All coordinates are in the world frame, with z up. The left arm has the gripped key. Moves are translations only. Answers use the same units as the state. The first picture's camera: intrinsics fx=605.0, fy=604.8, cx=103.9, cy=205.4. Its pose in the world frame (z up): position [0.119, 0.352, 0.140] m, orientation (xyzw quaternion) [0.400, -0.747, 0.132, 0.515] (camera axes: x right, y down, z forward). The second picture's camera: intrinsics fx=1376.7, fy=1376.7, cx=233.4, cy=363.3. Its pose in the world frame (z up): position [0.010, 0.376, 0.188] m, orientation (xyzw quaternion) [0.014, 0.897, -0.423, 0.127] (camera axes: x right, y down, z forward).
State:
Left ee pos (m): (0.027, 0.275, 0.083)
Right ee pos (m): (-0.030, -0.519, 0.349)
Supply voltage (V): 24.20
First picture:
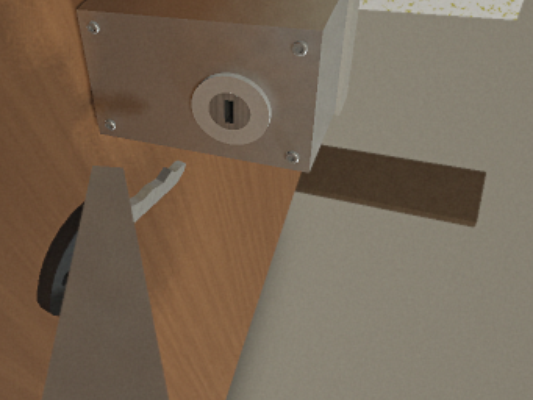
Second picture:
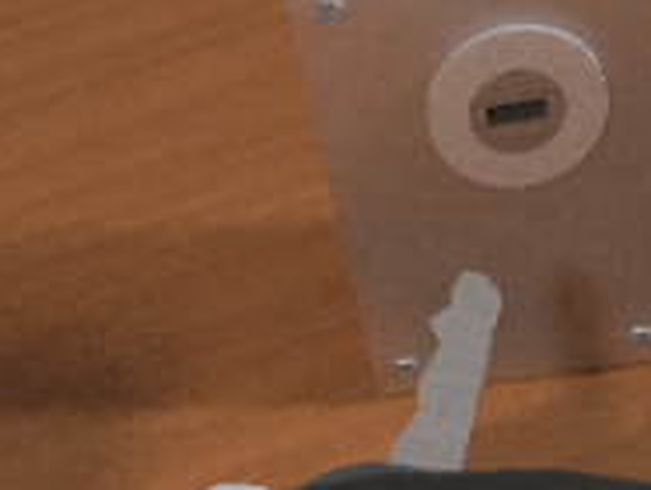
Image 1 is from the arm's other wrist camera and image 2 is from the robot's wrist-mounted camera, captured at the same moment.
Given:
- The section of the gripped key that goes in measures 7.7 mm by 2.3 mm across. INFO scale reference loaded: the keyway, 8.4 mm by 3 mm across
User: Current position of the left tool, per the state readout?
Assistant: (0.027, 0.275, 0.083)

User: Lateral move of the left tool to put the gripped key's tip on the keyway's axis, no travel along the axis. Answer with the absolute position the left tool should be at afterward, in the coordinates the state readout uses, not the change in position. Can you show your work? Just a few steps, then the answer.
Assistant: Now at (0.027, 0.275, 0.083)
Move by (-0.008, 0.000, 0.000)
x: 0.027 - 0.008 = 0.019
y: 0.275 + 0.000 = 0.275
z: 0.083 + 0.000 = 0.083
=> (0.019, 0.275, 0.083)
